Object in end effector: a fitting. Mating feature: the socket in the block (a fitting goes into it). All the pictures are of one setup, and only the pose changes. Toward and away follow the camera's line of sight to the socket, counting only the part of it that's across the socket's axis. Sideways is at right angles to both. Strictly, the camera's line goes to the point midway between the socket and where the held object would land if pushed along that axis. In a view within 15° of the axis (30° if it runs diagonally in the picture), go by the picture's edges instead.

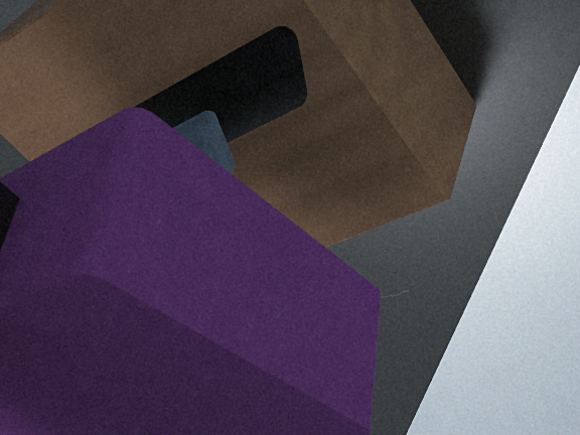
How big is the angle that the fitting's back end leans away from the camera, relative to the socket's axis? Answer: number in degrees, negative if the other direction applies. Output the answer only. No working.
5
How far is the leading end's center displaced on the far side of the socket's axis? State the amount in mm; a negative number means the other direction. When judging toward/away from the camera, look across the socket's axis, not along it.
4.8
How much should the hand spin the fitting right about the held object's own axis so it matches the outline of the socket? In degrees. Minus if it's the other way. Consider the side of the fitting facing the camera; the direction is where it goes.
0
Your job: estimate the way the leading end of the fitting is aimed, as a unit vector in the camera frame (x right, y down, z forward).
[0.00, -0.85, 0.53]

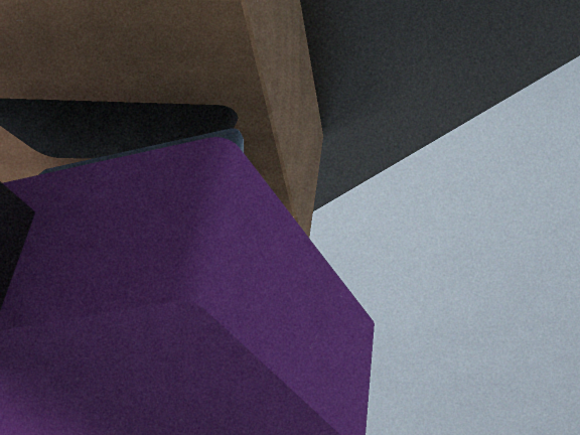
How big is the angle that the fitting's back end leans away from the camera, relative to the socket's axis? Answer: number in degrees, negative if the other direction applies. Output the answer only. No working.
0
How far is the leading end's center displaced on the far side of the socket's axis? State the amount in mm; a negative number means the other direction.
0.7
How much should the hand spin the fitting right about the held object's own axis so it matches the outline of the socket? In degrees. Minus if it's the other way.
18
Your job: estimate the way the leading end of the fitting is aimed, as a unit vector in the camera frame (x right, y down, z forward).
[0.00, -0.85, 0.53]

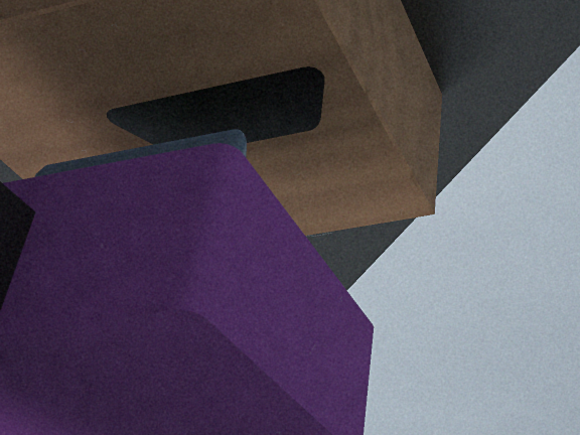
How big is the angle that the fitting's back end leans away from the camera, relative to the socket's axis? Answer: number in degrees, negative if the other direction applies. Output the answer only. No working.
0
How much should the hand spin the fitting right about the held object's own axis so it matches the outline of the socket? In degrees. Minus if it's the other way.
-1
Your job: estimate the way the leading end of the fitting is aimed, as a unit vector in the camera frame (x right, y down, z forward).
[0.02, -0.86, 0.51]

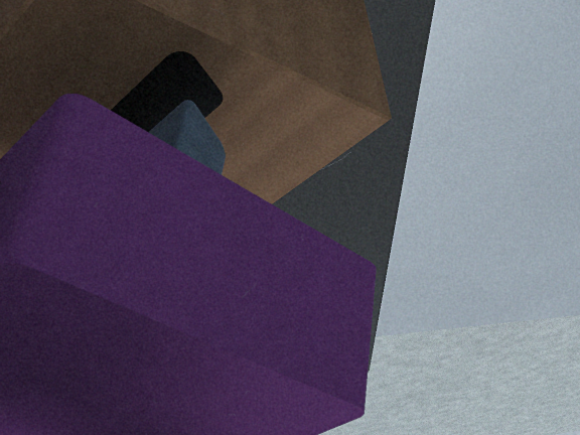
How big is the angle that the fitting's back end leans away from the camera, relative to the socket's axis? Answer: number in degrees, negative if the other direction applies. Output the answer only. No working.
-7
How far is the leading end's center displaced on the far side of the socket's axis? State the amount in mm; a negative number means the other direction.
-1.9
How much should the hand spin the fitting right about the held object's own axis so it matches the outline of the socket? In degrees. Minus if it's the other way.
2
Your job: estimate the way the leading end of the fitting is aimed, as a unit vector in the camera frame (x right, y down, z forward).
[0.00, -0.85, 0.53]
